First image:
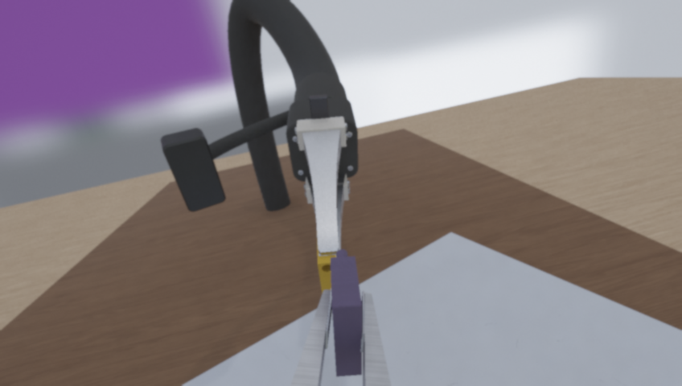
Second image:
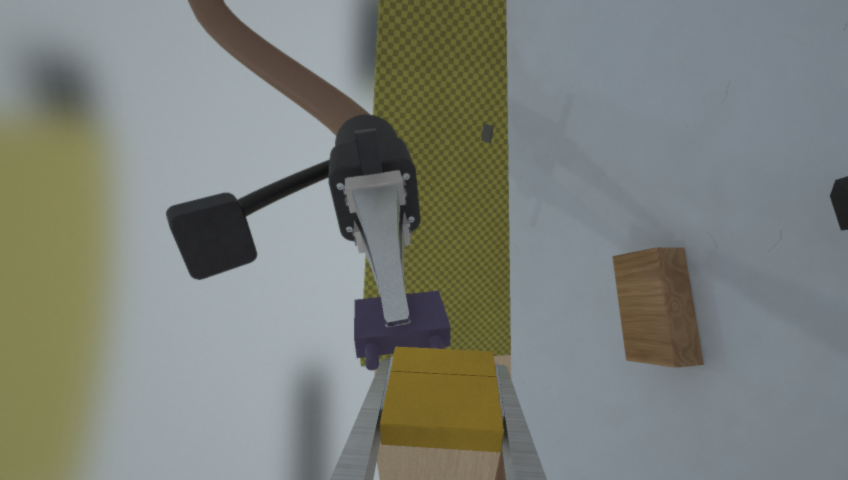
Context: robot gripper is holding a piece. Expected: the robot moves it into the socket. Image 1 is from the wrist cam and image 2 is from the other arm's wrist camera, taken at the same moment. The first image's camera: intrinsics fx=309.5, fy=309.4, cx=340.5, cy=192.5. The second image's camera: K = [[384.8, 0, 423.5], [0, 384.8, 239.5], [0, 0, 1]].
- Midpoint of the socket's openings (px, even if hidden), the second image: (443, 358)
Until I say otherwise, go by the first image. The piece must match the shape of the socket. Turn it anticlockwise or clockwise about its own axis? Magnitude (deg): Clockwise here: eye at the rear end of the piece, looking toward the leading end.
2° anticlockwise
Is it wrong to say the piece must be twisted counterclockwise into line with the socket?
No
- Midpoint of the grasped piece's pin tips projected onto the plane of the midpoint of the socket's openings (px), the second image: (405, 371)
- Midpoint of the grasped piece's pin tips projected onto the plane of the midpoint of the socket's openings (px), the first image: (341, 266)
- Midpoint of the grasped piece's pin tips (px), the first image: (342, 274)
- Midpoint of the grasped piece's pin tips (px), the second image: (406, 362)
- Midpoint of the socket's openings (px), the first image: (329, 283)
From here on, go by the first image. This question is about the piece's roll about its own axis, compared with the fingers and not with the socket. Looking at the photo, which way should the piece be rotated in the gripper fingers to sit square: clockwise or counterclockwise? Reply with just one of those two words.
clockwise
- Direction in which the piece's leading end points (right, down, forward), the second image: [0.15, 0.44, -0.89]
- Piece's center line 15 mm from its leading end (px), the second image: (402, 336)
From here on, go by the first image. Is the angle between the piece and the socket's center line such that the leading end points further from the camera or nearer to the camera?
Further
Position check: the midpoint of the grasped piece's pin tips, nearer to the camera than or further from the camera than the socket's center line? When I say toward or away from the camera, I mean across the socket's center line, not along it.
Nearer
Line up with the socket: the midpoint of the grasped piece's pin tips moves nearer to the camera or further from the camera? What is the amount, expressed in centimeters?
1.45 cm further
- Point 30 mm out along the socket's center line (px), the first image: (332, 339)
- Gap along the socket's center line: 0.52 cm
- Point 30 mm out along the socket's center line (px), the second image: (445, 310)
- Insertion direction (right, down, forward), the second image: [-0.07, 0.43, -0.90]
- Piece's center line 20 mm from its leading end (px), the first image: (345, 305)
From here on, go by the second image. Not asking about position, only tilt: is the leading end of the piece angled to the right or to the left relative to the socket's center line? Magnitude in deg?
12° right
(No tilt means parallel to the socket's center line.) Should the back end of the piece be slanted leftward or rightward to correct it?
It should be slanted rightward.
